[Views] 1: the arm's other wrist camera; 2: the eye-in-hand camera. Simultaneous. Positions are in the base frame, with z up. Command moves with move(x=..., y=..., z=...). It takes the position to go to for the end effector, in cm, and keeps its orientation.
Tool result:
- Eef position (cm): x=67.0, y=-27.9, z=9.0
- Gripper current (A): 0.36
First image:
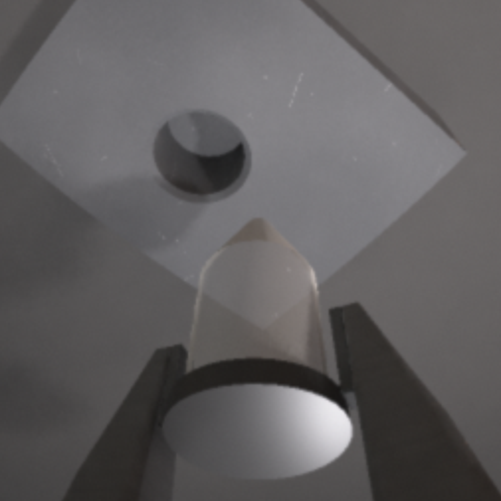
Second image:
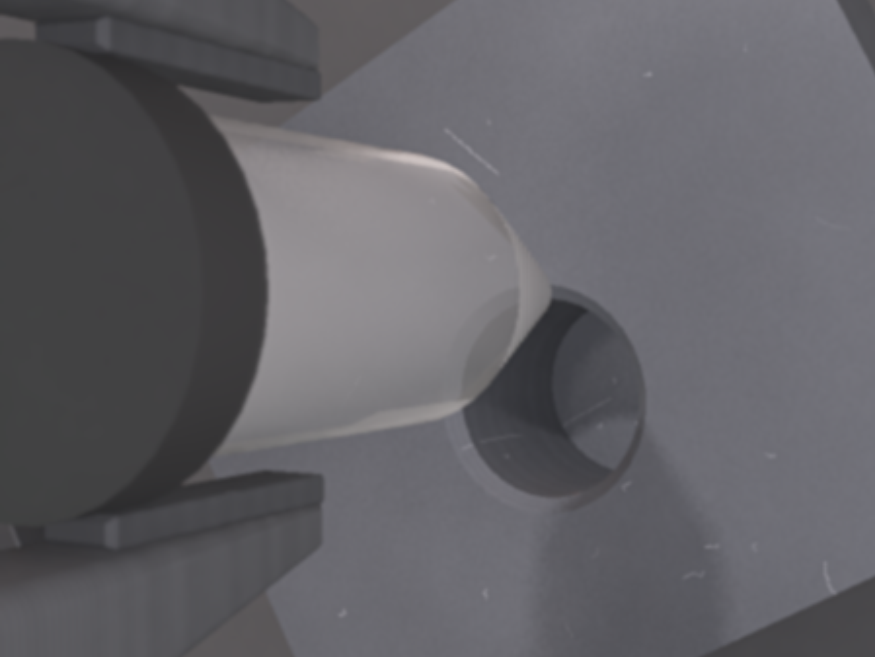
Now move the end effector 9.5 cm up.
move(x=67.0, y=-27.9, z=18.5)

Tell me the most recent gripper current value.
0.36 A

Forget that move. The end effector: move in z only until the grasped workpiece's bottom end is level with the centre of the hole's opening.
move(x=67.0, y=-27.9, z=6.6)
